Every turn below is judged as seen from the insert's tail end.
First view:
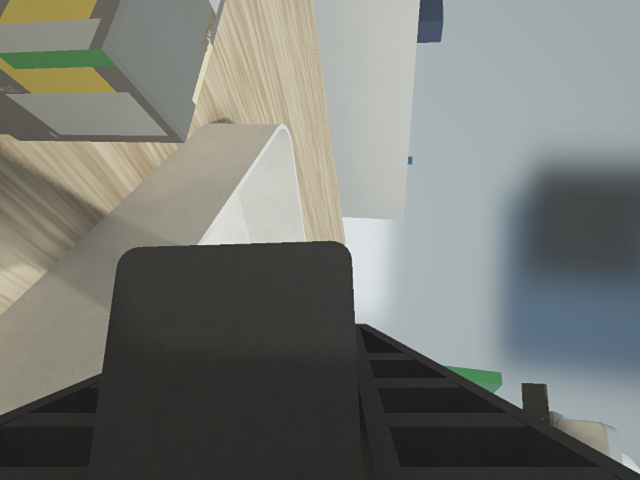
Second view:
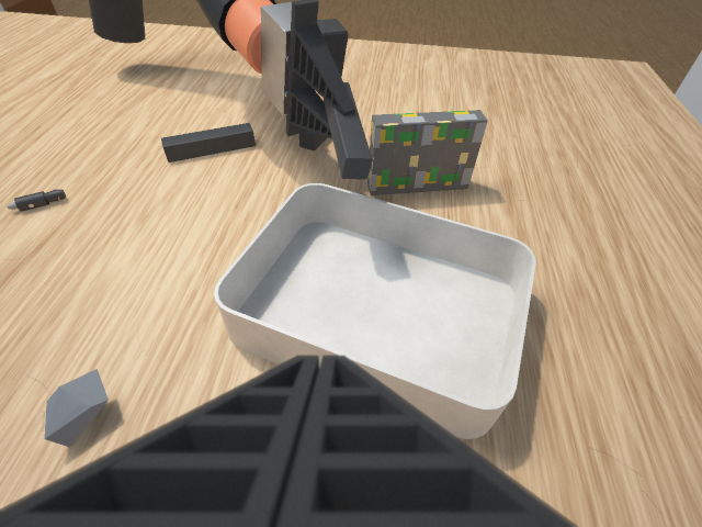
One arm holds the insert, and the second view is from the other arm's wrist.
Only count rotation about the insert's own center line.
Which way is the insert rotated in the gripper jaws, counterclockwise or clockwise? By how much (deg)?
Counterclockwise, 1.3°
